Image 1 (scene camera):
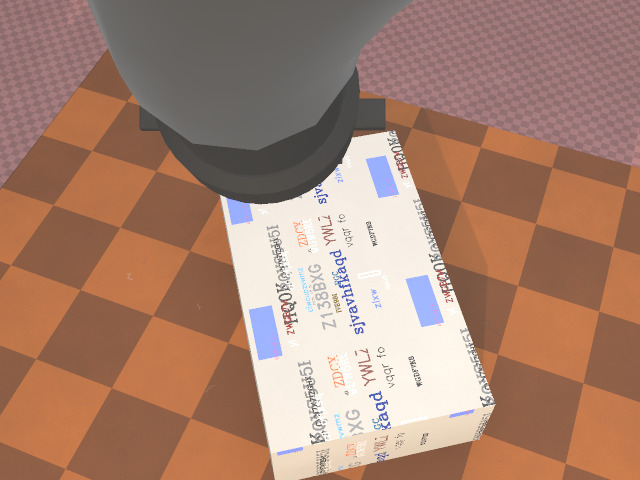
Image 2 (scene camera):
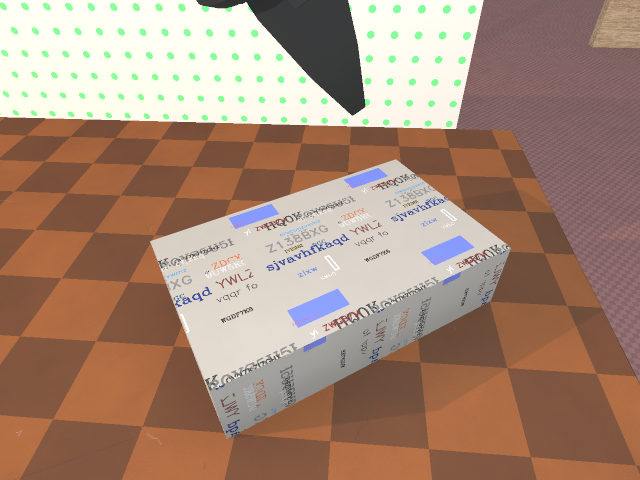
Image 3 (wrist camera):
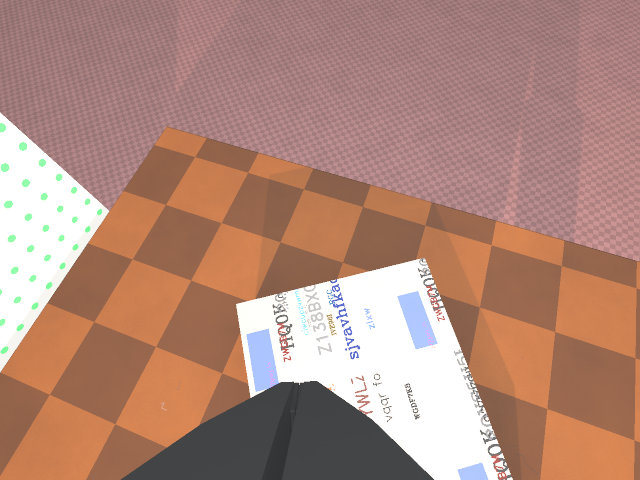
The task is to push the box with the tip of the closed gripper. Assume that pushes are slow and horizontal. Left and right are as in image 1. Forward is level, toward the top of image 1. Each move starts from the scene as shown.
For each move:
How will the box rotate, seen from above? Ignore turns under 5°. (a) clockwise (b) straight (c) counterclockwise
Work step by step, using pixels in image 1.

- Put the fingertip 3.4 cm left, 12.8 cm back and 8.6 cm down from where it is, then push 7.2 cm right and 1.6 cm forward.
Center of mass: (340, 293)
Path: (204, 476) to (354, 443)
Looking along the push, its line passes 8.5 cm right of the center of mass.
Pushing on the right turns it counterclockwise.
Answer: c

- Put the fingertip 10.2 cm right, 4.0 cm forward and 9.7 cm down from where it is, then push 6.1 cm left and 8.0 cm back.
Center of mass: (340, 293)
Path: (453, 205) to (356, 323)
Looking along the push, its line passes 1.6 cm left of the center of mass.
Pushing on the left turns it clockwise.
Answer: a

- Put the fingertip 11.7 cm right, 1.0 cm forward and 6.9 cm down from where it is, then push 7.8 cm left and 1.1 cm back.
Center of mass: (340, 293)
Path: (491, 219) to (351, 236)
Looking along the push, its line passes 2.4 cm right of the center of mass.
Pushing on the right turns it counterclockwise.
Answer: c

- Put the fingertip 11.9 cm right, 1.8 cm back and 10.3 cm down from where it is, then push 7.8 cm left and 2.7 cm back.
Center of mass: (340, 293)
Path: (490, 294) to (356, 336)
Looking along the push, its line passes 2.1 cm left of the center of mass.
Pushing on the left turns it clockwise.
Answer: a

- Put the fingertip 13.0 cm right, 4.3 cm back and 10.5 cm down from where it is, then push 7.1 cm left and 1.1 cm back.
Center of mass: (340, 293)
Path: (515, 335) to (388, 354)
Looking along the push, its line passes 3.2 cm left of the center of mass.
Pushing on the left turns it clockwise.
Answer: a
